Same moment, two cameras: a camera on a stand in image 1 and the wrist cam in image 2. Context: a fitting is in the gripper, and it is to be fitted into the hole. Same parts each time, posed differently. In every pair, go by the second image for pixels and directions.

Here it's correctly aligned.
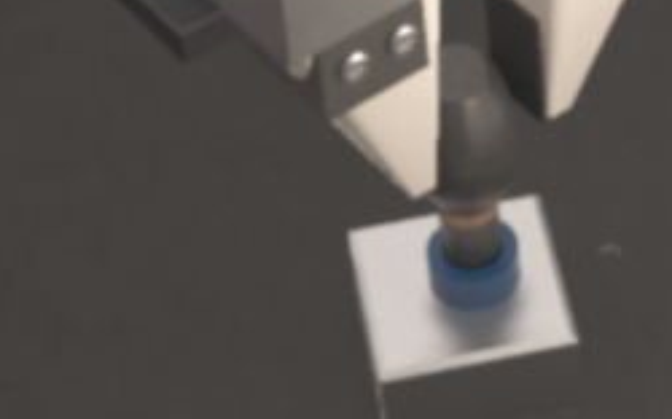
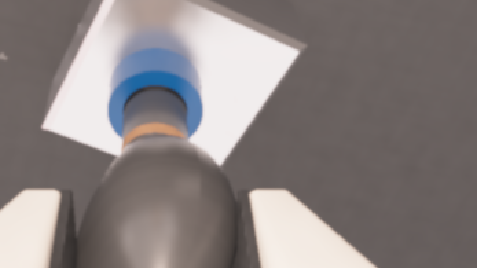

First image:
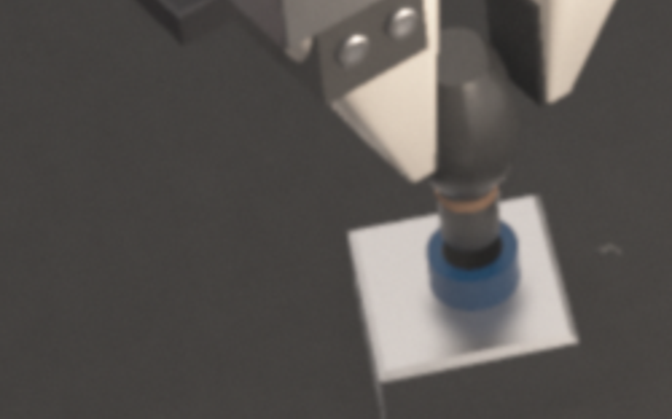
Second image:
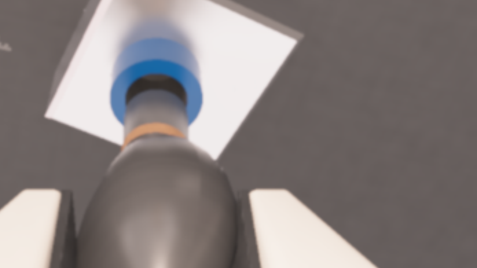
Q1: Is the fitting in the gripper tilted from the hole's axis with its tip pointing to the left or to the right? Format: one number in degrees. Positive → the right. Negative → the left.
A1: 0
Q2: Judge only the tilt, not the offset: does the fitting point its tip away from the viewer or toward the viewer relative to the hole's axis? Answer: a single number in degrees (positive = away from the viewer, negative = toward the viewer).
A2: 0
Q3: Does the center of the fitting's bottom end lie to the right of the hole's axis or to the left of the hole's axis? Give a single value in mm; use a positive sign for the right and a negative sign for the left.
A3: 0.0
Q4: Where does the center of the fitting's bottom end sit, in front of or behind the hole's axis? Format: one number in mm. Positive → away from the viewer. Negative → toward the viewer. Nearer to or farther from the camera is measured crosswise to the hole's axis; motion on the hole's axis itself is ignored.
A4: 0.0
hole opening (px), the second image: (156, 100)

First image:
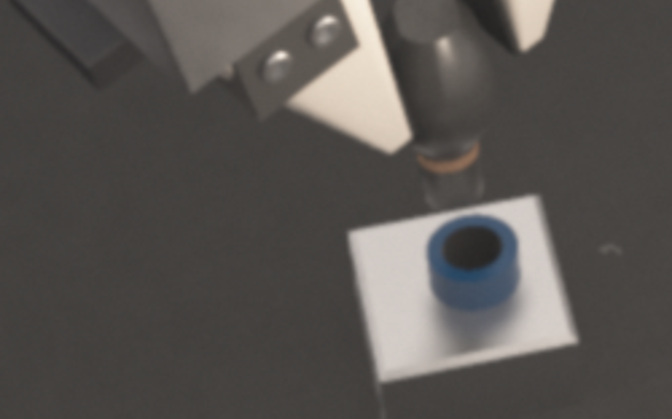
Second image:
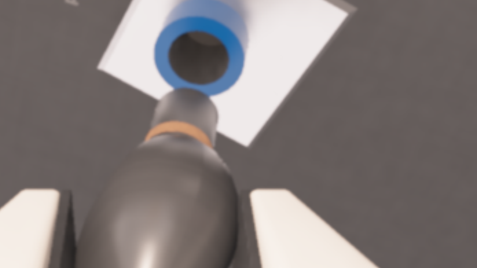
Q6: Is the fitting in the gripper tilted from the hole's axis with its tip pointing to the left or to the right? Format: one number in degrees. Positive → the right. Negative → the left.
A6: -2
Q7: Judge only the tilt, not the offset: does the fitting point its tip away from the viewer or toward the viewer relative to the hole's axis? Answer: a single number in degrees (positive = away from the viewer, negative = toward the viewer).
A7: -2
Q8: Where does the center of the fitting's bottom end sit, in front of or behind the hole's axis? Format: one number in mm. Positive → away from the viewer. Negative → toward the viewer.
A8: 3.6
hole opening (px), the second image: (198, 58)
